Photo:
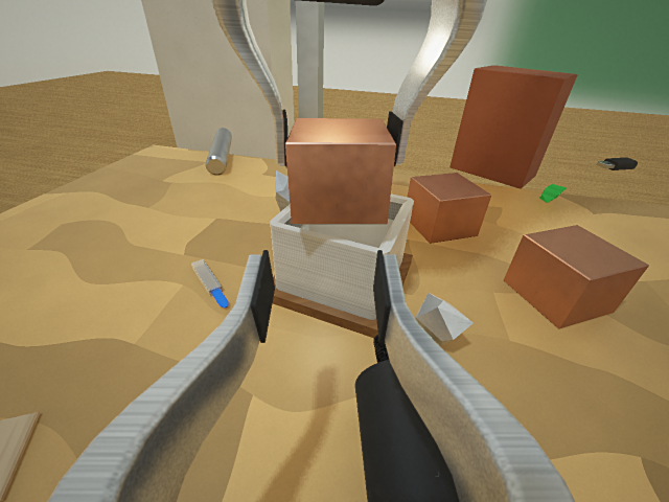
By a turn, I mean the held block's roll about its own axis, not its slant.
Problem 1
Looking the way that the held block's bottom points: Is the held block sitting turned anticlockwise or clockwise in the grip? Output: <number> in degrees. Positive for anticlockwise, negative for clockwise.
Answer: -9

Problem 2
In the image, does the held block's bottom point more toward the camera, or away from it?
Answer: away

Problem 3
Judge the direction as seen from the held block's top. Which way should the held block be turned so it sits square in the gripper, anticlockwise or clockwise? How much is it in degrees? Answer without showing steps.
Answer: 9° anticlockwise

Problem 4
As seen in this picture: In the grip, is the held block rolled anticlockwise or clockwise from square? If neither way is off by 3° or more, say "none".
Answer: clockwise
